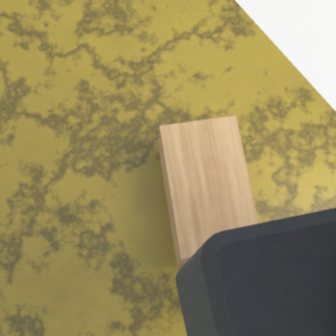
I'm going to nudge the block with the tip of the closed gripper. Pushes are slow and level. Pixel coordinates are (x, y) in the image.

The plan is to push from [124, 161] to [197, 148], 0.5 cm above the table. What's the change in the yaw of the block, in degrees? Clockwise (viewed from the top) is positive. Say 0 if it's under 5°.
42
